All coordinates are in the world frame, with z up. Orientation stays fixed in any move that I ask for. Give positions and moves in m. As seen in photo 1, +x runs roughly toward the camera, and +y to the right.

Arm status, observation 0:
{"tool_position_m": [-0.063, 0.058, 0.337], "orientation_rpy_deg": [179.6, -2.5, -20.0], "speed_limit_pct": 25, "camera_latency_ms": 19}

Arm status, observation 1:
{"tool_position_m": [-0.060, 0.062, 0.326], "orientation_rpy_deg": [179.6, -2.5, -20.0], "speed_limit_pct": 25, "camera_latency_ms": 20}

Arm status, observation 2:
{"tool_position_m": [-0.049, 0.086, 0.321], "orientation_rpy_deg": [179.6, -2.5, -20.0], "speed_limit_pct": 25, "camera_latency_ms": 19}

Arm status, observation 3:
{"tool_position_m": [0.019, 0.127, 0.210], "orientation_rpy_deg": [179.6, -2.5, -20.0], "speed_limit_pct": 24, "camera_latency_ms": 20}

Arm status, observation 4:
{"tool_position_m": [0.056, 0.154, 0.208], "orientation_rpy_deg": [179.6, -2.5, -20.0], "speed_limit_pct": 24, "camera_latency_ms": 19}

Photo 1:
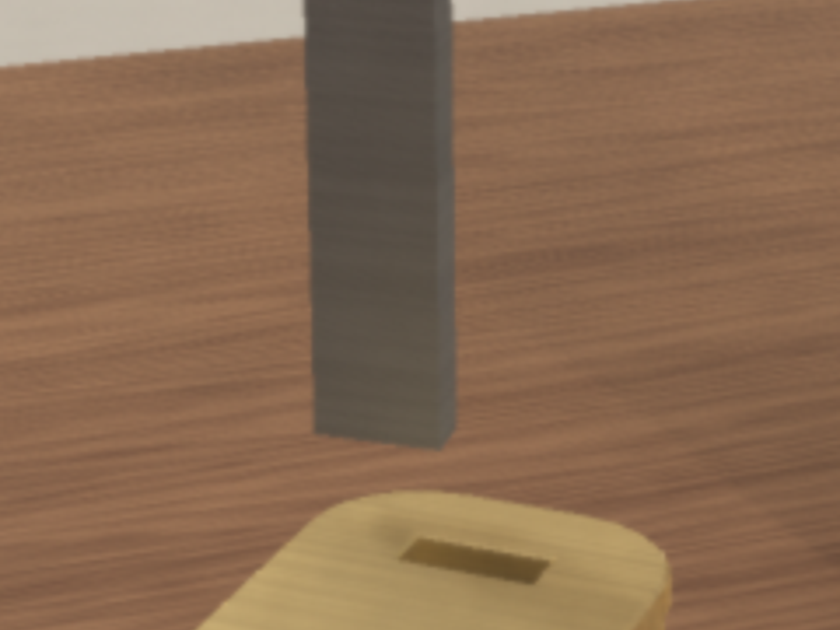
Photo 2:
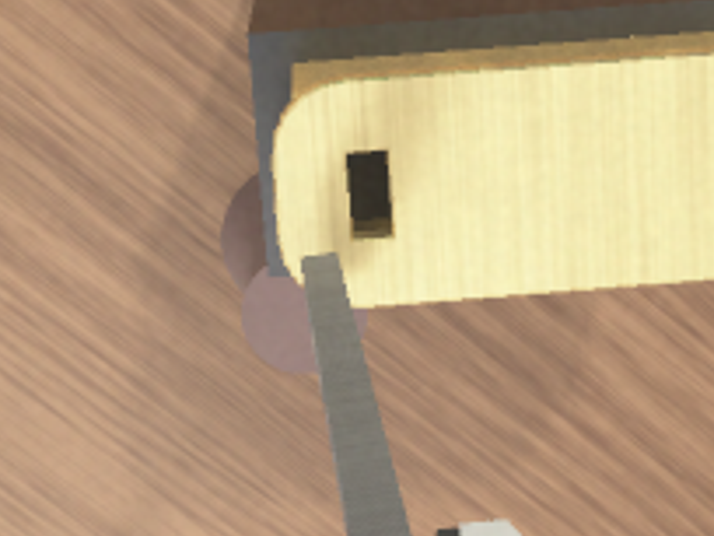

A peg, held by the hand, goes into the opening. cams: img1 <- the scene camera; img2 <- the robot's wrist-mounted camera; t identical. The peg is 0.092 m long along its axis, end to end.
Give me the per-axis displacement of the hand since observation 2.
[0.105, 0.068, -0.113]

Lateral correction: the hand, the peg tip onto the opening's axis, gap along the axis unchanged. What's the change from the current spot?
[0.011, 0.007, 0.000]

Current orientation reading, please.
[179.6, -2.5, -20.0]
